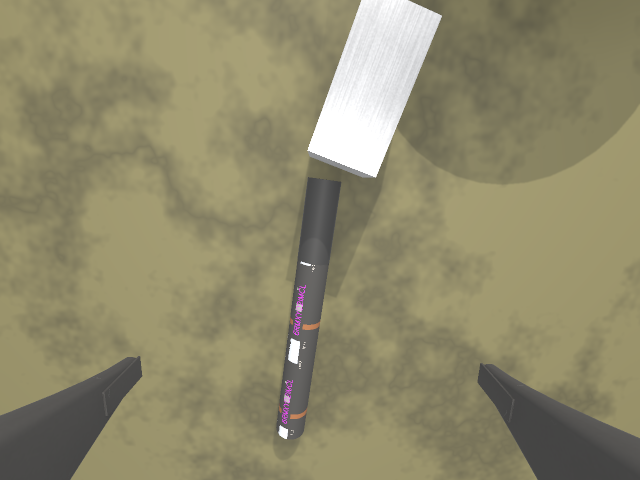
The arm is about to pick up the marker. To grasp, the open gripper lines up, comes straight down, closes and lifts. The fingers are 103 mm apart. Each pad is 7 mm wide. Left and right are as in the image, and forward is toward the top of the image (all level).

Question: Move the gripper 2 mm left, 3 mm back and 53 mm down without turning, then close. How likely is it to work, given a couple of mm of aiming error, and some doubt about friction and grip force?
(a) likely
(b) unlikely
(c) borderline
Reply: b
